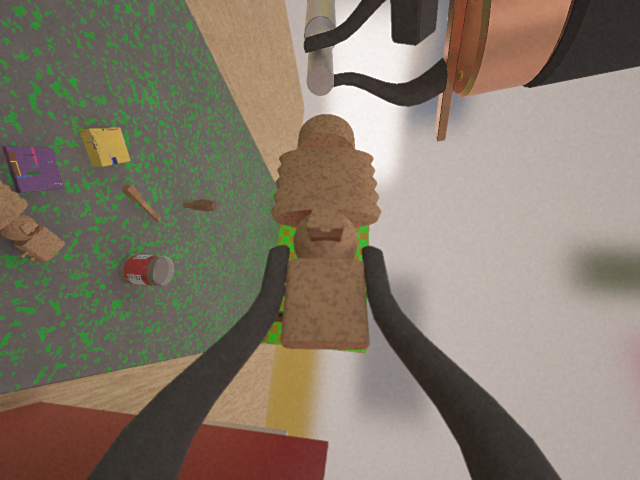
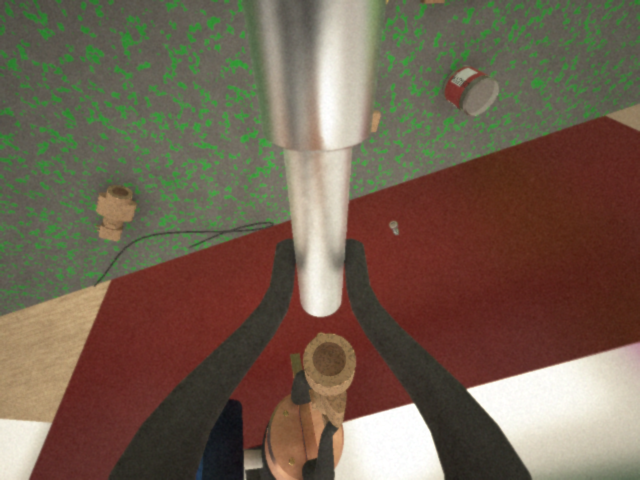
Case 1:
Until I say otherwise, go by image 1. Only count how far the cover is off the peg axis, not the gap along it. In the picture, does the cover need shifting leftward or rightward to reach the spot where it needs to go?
It needs shifting leftward.

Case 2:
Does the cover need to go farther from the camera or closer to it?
Closer to the camera, by 3 mm.

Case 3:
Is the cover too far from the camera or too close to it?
Too far from the camera, by 3 mm.
